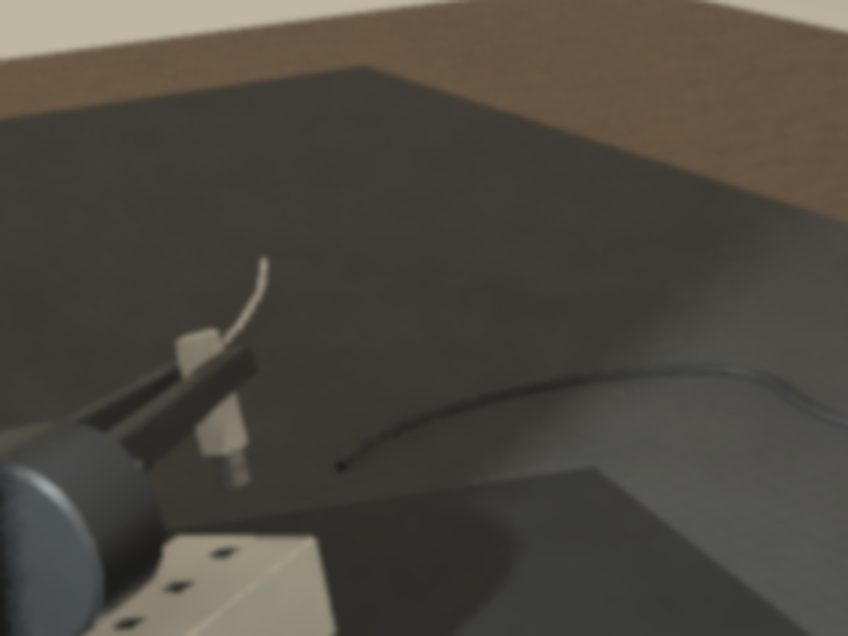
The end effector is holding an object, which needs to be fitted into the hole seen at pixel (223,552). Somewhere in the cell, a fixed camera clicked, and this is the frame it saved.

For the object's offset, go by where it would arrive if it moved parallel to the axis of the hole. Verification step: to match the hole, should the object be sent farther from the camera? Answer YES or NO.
NO

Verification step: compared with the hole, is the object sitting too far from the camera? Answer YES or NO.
YES

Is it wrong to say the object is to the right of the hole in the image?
No

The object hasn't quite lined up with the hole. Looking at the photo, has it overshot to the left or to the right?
It has overshot to the right.

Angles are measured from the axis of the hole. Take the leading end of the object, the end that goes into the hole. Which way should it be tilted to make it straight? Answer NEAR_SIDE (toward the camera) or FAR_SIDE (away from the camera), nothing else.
FAR_SIDE

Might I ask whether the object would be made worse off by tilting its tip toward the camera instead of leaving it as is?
Yes
